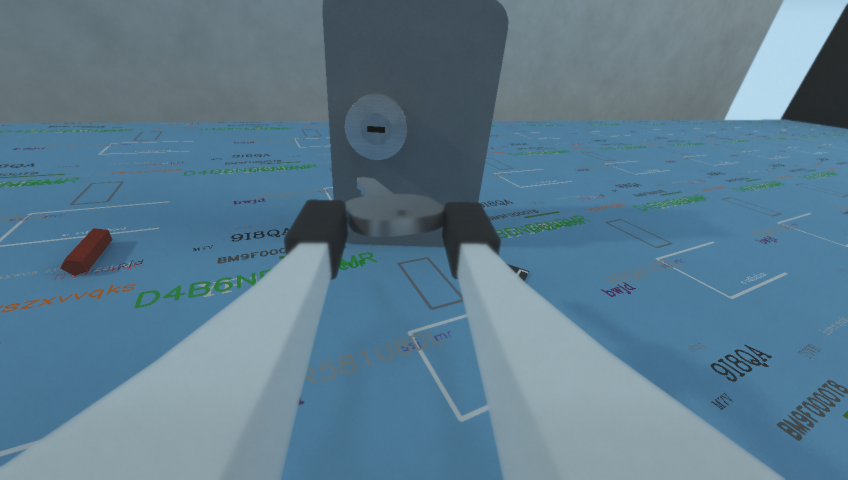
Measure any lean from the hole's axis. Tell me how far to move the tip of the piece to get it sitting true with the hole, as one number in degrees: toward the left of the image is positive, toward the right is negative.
-17°
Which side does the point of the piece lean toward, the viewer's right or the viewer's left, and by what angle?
The viewer's left, 17°
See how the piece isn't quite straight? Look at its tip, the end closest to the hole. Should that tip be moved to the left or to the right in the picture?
Right
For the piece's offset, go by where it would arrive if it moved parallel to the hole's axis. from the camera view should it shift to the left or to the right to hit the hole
to the right
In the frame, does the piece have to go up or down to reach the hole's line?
It has to go up in the frame.
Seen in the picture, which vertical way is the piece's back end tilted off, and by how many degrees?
Up, 8°
